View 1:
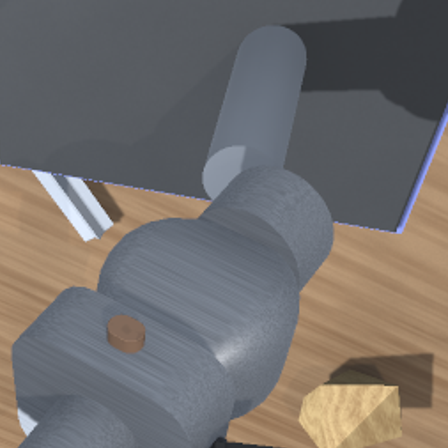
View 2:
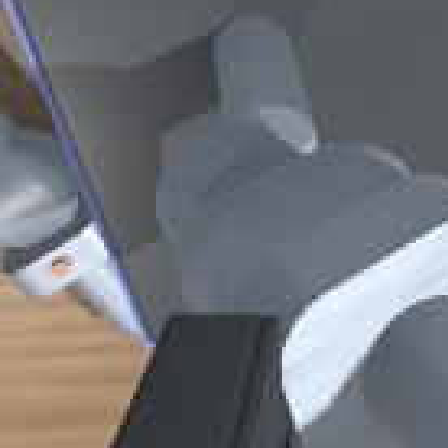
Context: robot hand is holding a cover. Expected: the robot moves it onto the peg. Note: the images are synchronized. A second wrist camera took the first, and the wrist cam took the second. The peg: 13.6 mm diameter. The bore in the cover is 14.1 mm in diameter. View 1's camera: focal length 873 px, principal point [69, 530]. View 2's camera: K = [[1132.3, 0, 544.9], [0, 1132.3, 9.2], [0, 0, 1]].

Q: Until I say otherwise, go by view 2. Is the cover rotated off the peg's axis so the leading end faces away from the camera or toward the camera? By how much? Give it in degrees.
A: 4 deg away

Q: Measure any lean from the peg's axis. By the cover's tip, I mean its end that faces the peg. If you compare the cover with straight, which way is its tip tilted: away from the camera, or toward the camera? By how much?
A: Away from the camera, 4 degrees

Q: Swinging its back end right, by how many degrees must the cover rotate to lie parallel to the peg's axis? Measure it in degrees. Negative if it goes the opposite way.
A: -20

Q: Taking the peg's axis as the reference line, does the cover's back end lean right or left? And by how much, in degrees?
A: 20 deg right

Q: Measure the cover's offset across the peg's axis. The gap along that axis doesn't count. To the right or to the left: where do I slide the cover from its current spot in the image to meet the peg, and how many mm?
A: To the right, 7.9 mm

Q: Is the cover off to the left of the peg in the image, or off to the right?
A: It's off to the left.

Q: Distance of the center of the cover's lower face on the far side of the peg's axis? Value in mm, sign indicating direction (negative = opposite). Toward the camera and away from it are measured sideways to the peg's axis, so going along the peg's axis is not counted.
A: 0.8

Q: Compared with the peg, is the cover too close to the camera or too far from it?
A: Too far

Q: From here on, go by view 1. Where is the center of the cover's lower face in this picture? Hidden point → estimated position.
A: [277, 221]

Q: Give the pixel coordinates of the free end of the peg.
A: [240, 179]

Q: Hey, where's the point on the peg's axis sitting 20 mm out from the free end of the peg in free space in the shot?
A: [220, 258]

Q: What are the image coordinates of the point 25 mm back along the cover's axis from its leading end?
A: [200, 312]

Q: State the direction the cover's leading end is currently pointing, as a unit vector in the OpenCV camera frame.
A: [0.58, -0.72, 0.38]

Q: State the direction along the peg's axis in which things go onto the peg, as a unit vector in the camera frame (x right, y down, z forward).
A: [0.26, -0.84, 0.48]

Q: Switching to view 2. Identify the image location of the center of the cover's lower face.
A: [225, 188]

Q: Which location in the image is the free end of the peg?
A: [273, 144]

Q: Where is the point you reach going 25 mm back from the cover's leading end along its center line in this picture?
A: [303, 256]

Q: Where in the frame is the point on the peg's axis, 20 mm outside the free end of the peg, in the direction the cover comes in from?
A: [287, 213]

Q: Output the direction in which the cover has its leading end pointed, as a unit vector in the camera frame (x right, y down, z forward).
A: [-0.62, -0.24, 0.75]

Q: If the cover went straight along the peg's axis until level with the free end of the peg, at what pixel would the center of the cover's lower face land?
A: [221, 159]

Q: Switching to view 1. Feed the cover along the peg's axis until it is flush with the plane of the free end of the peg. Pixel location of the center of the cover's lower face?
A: [284, 188]
